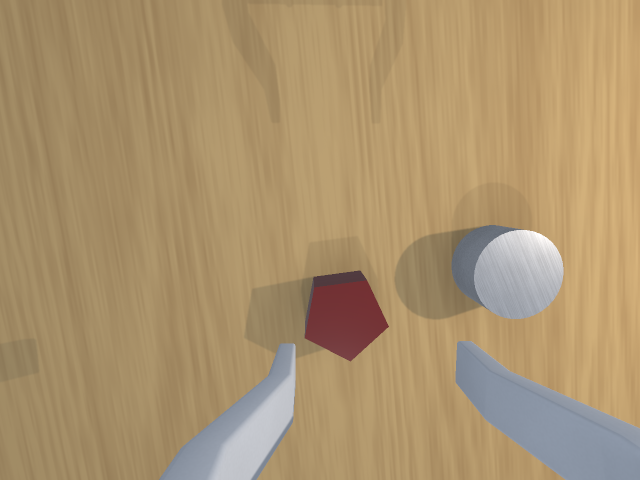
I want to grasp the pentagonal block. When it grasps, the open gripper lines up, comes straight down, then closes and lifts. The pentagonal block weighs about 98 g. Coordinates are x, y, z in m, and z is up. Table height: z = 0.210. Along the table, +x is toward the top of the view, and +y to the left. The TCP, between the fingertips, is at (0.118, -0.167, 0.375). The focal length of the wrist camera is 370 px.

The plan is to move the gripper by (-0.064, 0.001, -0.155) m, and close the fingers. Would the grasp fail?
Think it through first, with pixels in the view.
Open fingertips: (301, 353) and (381, 352)
Their height above the table: 0.010 m
Way in: clear.
The fingers overlap it by 0.028 m from their tips.
They only catch its edge, so the first finger pushes it aside.
Answer: Yes

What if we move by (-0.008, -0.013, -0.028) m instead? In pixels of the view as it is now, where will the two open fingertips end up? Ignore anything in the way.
(324, 353) and (459, 352)

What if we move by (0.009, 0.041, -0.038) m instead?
(218, 316) and (350, 315)

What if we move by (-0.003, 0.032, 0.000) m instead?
(220, 371) and (382, 369)

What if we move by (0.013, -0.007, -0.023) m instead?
(312, 317) and (453, 316)

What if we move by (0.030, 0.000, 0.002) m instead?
(294, 296) and (461, 294)

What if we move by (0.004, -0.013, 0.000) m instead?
(325, 356) and (485, 354)

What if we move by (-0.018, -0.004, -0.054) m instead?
(306, 351) and (425, 349)

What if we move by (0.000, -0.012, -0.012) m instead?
(322, 351) and (471, 349)
